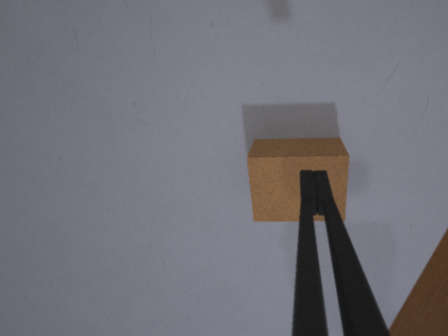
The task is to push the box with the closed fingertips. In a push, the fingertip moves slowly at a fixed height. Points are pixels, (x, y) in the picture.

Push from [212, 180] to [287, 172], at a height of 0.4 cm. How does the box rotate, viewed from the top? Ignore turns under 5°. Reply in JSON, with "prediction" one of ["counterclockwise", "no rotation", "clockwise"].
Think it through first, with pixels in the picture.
In the picture, it goes mostly right.
The center of mass is at [297, 178]. Projected to the push's height, it's at [297, 170].
The push's line passes through the center of mass.
Pushing right, through the center of mass, slides it with almost no turn.
Answer: {"prediction": "no rotation"}
